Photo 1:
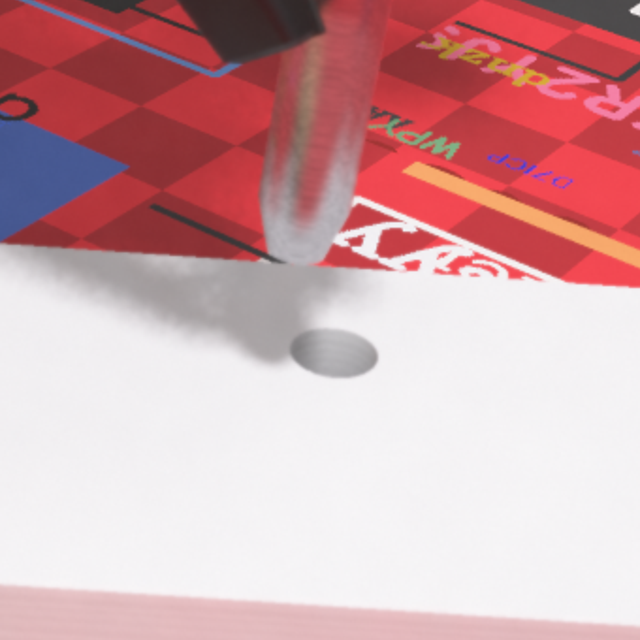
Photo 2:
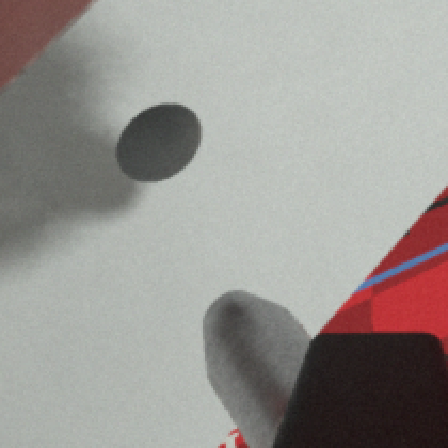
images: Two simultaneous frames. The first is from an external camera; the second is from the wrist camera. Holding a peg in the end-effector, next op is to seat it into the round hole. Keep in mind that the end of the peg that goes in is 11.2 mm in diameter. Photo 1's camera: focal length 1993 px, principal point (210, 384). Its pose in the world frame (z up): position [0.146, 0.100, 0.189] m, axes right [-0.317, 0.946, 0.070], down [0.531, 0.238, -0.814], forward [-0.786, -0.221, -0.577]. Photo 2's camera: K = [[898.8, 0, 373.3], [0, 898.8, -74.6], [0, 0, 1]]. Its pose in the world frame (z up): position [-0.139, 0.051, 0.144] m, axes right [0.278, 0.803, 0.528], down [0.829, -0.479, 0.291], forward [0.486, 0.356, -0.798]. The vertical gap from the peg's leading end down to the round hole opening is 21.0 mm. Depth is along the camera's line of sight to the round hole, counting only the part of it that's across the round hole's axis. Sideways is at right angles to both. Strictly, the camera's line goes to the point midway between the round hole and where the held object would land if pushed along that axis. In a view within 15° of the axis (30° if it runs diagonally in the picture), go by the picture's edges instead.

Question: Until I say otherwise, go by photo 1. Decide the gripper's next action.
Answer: Tilt the peg's rear end 4° left and 6° closer to the camera, pivoting on its leading end. Move the peg 6 mm right and 11 mm farther from the camera. Then push it straight in.
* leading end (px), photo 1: (295, 251)
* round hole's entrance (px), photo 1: (334, 352)
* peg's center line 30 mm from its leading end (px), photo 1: (338, 13)
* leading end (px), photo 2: (230, 318)
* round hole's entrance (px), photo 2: (160, 143)
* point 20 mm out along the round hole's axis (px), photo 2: (219, 228)
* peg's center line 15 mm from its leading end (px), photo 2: (286, 395)
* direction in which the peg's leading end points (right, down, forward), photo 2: [-0.52, -0.18, 0.83]
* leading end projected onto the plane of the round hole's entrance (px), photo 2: (168, 219)
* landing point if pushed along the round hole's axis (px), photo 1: (279, 393)
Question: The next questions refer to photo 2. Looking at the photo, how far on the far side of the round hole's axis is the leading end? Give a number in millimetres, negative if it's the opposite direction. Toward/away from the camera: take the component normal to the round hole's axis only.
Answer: 11
